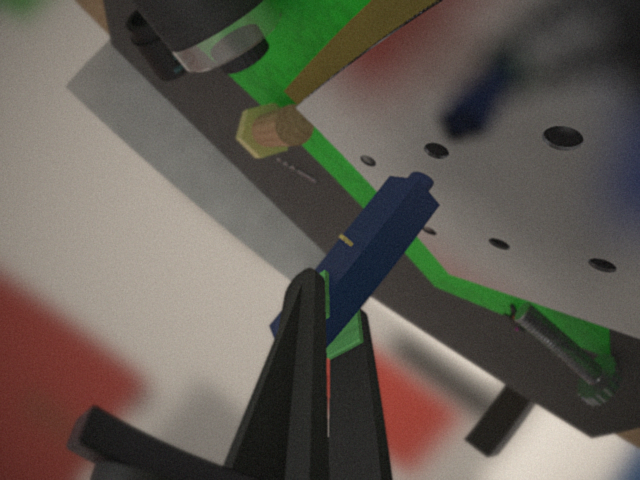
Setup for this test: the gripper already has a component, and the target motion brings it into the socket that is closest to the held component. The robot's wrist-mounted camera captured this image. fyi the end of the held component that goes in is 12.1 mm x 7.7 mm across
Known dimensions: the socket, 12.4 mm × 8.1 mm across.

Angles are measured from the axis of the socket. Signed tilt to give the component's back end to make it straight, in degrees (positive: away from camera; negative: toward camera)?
-6°
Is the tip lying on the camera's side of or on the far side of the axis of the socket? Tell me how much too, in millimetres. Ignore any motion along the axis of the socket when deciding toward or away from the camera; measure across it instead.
far side, 1.0 mm
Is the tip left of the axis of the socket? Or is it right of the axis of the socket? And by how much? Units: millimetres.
right, 1.9 mm
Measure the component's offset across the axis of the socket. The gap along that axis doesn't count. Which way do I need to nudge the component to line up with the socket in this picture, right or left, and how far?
Left, 1.9 mm
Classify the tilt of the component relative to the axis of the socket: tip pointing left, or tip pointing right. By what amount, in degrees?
0°
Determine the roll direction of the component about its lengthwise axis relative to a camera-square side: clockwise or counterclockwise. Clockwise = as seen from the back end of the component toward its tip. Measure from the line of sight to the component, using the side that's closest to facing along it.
clockwise
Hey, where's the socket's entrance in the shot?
x=436, y=151
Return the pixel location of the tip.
x=422, y=178
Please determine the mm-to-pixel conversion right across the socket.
2.7
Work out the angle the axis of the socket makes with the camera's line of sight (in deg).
57°
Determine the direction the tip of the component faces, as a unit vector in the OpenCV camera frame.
[0.63, -0.78, 0.03]
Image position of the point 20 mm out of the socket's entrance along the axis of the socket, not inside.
x=407, y=189
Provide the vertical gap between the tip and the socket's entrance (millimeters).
12.2 mm
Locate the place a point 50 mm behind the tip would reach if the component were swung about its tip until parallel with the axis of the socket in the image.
x=335, y=291
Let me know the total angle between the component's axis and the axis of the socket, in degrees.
6°
